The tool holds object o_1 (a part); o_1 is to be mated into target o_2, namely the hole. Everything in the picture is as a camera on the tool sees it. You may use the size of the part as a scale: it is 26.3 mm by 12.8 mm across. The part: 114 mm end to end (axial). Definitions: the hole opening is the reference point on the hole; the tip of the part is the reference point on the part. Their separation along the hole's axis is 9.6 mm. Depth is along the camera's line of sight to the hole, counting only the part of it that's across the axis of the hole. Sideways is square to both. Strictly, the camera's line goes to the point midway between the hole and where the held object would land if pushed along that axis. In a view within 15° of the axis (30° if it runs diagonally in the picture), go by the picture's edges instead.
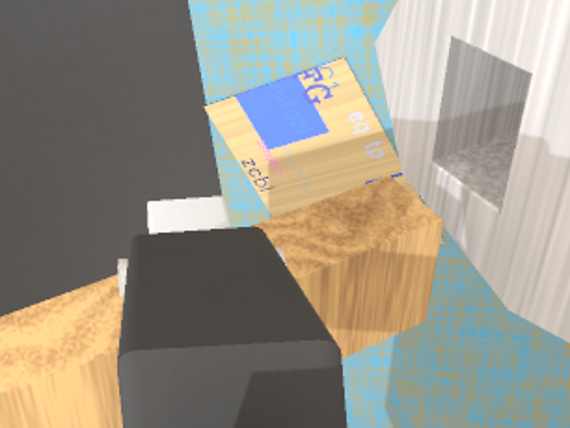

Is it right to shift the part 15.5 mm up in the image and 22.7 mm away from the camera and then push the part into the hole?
Not yet. That move goes the wrong way. Shift the part 15.5 mm up in the image and 22.7 mm towards the camera. Then push it straight in.

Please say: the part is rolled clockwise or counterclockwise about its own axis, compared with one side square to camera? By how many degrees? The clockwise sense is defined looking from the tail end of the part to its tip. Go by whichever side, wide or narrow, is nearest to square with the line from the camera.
Counterclockwise, 33°

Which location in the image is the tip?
(407, 248)

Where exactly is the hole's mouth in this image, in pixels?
(473, 123)

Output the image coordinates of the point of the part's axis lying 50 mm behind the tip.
(174, 342)

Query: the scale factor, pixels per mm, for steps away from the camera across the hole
4.1

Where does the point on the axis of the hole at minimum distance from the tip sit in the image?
(430, 138)

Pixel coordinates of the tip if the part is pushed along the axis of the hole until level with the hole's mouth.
(446, 232)
